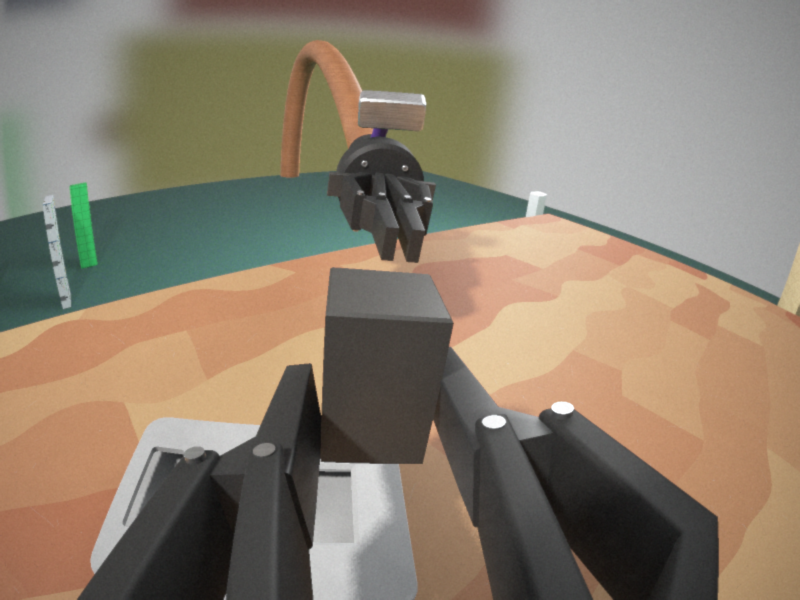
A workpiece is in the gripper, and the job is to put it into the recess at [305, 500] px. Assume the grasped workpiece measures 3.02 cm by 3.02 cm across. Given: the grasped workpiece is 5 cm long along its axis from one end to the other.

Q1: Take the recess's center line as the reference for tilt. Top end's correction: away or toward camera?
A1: toward
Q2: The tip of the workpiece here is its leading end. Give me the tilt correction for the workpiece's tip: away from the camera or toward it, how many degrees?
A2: Away from the camera, 2°
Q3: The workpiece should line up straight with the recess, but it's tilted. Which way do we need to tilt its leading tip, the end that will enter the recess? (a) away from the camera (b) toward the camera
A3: a
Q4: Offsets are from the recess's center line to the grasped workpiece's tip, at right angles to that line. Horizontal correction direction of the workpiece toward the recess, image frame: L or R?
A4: L
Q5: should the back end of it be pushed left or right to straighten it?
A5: left
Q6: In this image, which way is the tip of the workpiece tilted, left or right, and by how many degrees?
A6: Left, 2 degrees
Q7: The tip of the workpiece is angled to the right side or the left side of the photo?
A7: It is angled to the left side.
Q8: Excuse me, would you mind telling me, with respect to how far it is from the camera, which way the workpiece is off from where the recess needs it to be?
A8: Too near the camera
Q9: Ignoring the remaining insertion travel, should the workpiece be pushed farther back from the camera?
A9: Yes.
